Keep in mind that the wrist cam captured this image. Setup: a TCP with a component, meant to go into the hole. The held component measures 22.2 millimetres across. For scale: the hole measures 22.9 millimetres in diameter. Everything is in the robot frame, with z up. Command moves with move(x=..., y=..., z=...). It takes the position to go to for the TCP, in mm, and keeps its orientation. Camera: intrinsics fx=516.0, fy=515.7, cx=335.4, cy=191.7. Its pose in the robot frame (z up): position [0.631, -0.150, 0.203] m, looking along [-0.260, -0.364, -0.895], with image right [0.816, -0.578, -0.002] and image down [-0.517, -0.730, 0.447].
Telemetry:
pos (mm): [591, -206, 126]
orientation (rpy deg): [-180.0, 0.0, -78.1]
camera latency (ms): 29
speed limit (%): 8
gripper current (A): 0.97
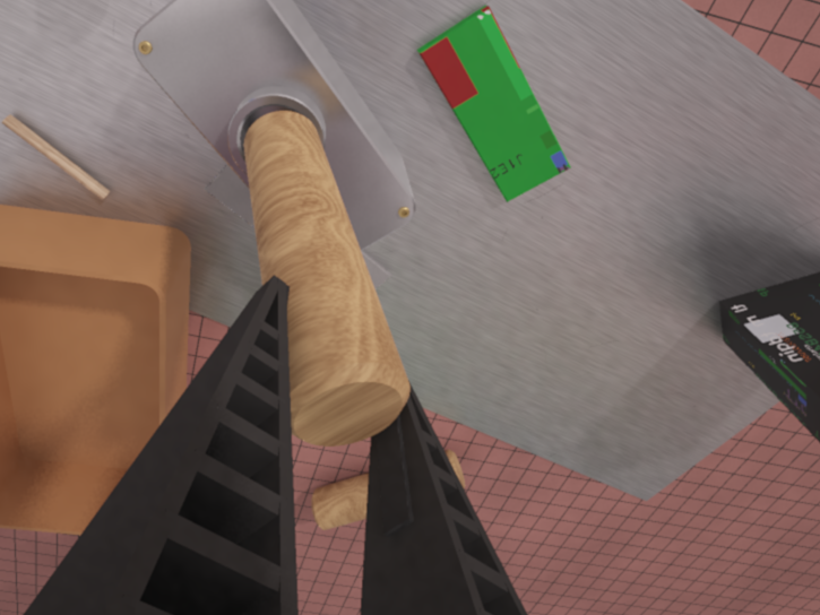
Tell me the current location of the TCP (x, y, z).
[591, -206, 126]

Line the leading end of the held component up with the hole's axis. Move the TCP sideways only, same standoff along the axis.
move(x=587, y=-207, z=126)

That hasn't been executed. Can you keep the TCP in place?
move(x=591, y=-206, z=126)
